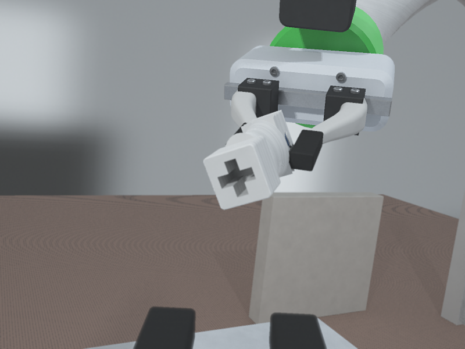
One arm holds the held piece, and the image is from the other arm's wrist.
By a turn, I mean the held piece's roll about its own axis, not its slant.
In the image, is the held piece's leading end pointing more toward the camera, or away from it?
Toward

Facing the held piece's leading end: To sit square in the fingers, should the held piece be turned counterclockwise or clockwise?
Clockwise

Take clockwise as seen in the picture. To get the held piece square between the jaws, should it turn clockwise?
Yes

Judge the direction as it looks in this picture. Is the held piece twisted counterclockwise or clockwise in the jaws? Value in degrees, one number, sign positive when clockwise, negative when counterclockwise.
-25

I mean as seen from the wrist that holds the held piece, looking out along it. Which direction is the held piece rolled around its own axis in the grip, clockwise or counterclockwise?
Clockwise
